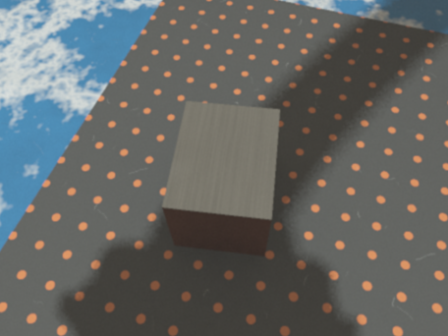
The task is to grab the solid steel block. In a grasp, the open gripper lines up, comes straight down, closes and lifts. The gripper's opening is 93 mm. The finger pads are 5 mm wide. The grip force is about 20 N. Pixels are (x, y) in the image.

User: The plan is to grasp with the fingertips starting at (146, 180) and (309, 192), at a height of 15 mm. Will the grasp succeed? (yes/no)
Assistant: yes
